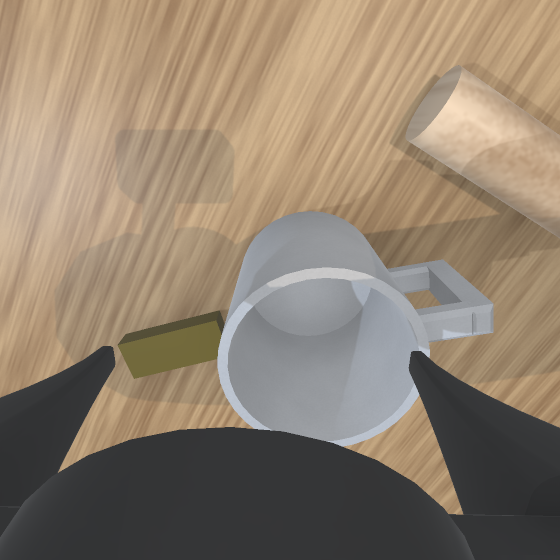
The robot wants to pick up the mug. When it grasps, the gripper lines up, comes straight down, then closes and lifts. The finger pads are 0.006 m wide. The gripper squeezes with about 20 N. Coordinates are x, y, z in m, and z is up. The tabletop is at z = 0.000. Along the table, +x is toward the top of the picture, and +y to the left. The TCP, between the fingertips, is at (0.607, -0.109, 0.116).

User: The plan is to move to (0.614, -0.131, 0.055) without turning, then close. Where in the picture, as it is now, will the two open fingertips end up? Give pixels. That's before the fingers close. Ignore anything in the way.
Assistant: (232, 252) and (424, 255)

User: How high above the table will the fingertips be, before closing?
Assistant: 0.055 m

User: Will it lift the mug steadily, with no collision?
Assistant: No.
